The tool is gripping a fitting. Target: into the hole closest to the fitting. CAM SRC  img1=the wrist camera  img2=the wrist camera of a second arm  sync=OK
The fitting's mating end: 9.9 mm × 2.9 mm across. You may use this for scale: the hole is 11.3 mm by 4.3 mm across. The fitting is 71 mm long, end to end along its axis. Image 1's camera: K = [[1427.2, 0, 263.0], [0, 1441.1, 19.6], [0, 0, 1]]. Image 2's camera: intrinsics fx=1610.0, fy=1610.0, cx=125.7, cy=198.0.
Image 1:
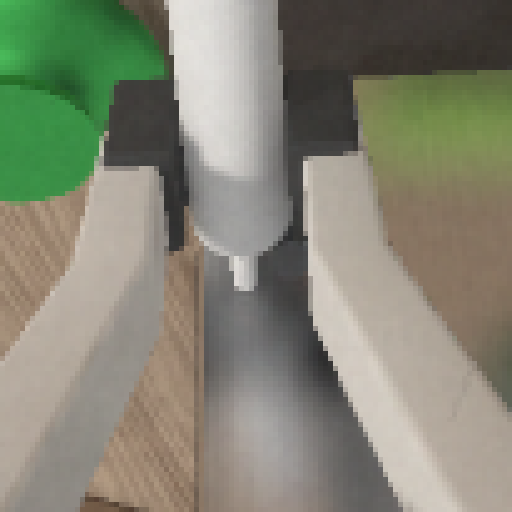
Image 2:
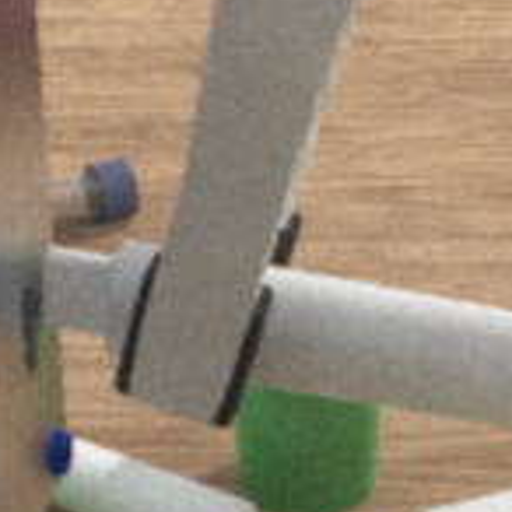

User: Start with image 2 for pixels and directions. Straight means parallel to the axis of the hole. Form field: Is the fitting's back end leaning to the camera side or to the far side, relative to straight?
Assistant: The back end leans 2° to the far side.
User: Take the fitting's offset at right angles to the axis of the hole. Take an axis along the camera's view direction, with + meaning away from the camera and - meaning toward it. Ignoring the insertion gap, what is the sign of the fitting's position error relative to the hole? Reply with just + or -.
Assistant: +
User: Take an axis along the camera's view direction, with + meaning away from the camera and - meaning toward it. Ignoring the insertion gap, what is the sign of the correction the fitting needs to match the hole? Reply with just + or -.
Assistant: -
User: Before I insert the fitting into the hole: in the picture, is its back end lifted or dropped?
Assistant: Dropped
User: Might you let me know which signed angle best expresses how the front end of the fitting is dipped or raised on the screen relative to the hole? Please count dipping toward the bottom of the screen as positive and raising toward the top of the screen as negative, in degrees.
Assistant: -6°
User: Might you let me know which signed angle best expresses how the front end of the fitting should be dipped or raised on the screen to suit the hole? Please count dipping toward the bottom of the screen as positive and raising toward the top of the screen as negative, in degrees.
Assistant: +6°
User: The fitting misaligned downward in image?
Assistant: No
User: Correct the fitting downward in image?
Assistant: Yes
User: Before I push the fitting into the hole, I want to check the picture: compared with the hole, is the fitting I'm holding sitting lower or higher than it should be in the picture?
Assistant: higher
